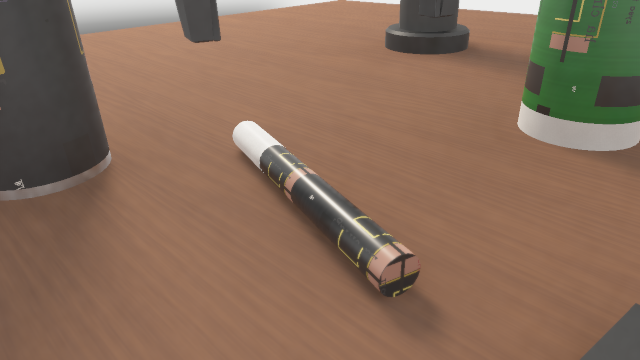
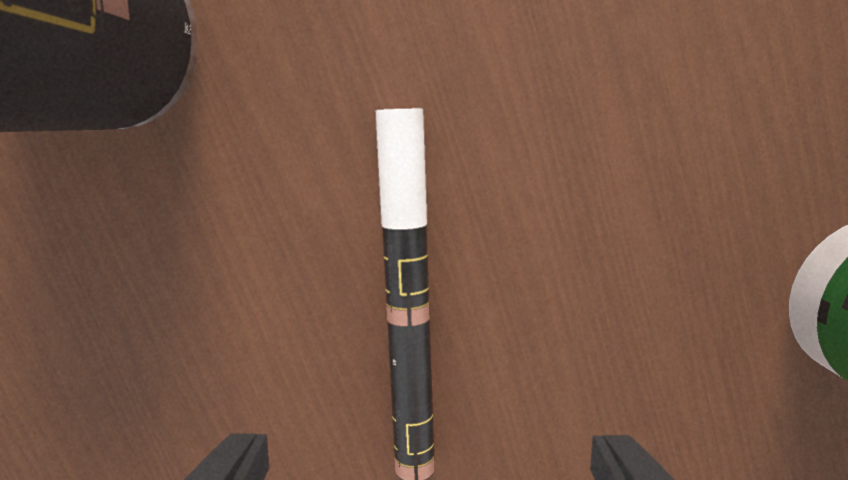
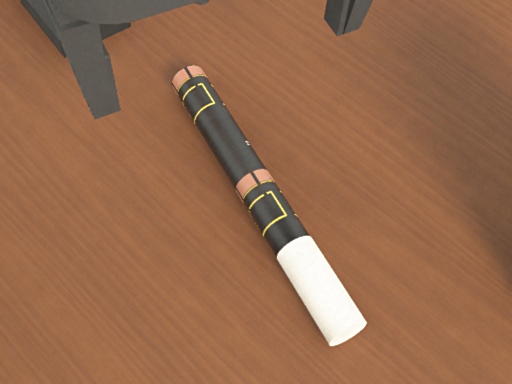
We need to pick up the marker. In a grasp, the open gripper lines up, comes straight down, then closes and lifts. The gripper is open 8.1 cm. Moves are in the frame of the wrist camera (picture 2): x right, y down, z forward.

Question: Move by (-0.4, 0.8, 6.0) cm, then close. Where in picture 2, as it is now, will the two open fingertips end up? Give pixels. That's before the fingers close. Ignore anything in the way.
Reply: (307, 406) and (527, 407)

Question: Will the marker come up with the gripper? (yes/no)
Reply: no
